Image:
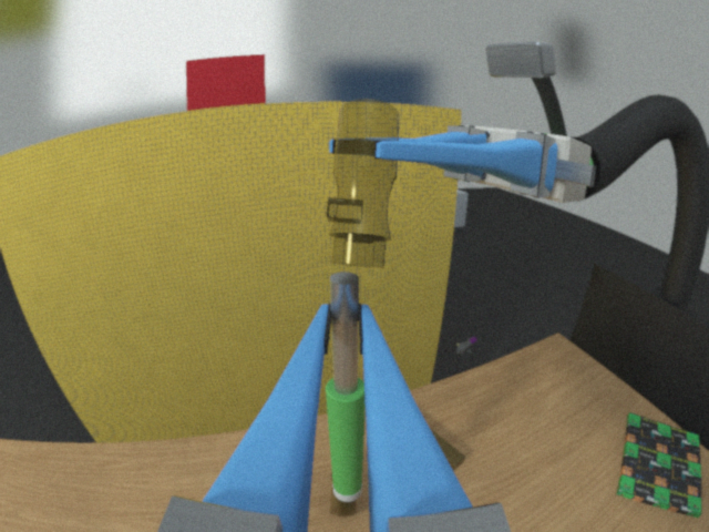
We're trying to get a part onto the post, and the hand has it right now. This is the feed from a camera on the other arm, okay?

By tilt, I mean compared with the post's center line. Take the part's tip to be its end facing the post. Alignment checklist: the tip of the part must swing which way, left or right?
right
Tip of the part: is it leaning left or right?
Left.
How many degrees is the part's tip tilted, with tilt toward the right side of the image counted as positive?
-5°
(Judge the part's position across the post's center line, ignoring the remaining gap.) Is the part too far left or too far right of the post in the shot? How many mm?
Right, 4.7 mm
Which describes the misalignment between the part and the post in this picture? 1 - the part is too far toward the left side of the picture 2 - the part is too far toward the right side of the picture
2
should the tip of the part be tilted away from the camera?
yes
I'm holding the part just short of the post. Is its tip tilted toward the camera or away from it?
Toward the camera.
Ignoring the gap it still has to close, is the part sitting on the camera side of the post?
Yes
